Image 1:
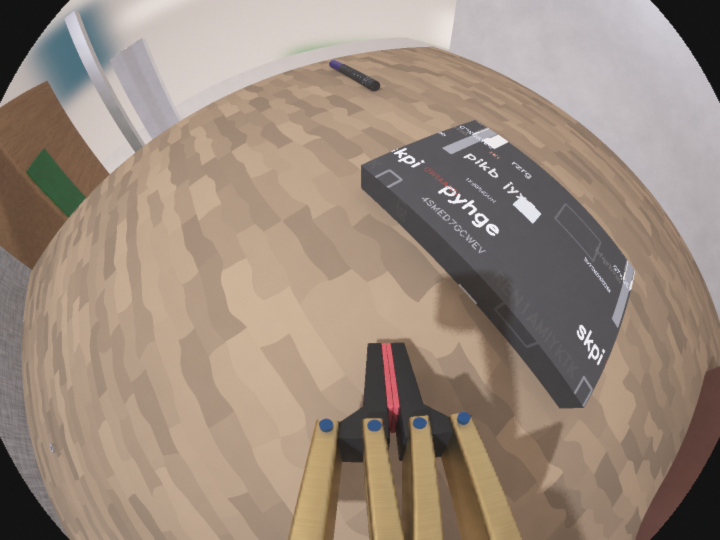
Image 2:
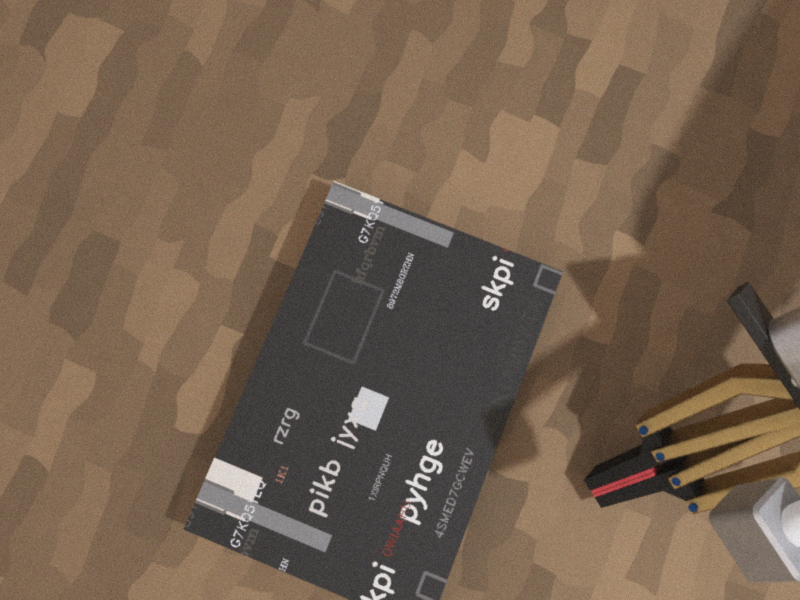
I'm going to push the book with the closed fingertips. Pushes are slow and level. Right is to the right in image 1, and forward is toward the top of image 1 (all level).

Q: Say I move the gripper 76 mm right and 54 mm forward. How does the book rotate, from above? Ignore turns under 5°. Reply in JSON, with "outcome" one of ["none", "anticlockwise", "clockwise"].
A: {"outcome": "none"}

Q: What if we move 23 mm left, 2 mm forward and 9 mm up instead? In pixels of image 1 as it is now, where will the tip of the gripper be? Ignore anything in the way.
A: (336, 351)

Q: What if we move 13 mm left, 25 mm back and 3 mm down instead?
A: (359, 407)
